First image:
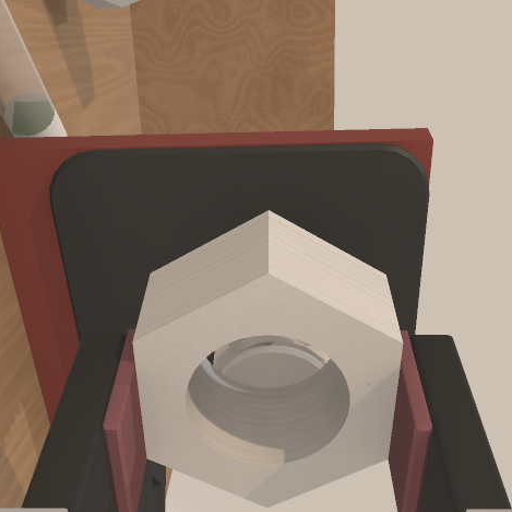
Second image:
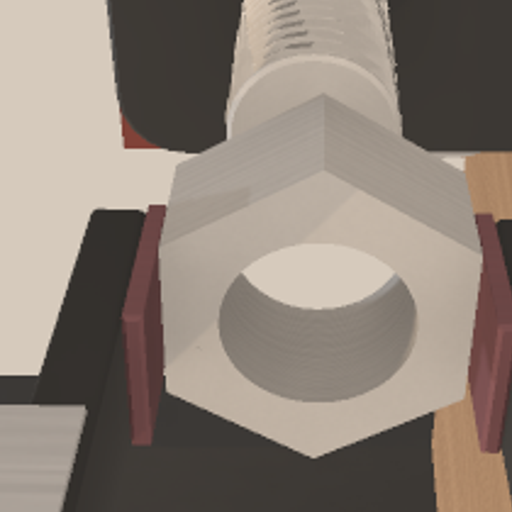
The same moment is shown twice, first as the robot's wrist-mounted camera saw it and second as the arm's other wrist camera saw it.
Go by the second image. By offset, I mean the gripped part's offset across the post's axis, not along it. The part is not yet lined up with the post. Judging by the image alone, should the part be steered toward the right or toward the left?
Toward the left
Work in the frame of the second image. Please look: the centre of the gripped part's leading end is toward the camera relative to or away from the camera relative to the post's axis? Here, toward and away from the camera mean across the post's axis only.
away
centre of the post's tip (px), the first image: [273, 401]
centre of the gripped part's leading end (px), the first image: [268, 330]
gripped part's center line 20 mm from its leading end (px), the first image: [268, 402]
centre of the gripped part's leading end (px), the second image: [318, 237]
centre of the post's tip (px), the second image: [313, 137]
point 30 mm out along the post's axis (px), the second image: [312, 266]
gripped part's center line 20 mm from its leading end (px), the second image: [318, 324]
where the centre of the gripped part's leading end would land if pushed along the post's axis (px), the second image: [318, 236]
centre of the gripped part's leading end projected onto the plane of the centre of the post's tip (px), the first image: [268, 330]
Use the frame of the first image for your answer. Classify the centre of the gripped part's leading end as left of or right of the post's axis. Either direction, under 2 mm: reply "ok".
ok
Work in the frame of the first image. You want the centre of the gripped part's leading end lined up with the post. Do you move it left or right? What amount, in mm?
right, 1.0 mm
